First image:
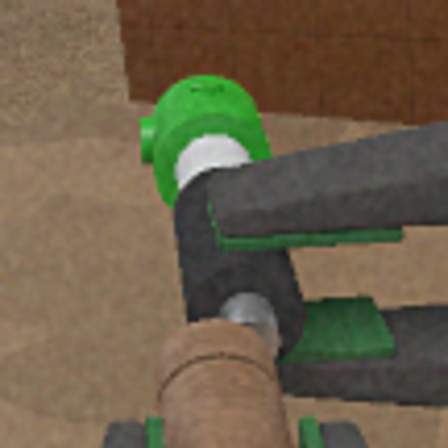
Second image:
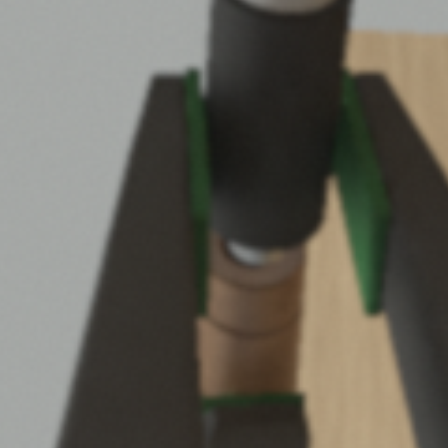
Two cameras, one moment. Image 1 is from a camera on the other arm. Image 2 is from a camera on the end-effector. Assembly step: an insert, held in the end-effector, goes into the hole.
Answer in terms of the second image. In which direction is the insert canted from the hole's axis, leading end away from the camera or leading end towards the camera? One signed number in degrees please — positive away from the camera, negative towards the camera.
0

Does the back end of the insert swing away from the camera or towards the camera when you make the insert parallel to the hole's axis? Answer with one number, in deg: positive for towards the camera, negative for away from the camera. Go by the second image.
0

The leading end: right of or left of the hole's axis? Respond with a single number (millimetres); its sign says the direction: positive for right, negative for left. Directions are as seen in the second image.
1

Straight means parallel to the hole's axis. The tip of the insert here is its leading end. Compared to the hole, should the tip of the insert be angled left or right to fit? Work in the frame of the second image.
Right.

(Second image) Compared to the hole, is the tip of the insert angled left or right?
Left.

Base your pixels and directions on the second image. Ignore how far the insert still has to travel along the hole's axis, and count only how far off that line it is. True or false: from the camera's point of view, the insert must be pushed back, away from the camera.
True

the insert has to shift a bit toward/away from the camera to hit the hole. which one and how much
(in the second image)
away, 5 mm
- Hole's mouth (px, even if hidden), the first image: (213,369)
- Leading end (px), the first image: (252,344)
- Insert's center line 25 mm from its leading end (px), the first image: (230,246)
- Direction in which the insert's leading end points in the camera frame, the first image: [0.00, 0.34, -0.94]
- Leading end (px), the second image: (257,241)
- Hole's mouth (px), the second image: (251,241)
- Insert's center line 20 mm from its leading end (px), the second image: (271,99)
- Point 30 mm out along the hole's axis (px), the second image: (261,32)
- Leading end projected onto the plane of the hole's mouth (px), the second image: (256,274)
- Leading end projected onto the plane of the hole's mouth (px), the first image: (257,369)
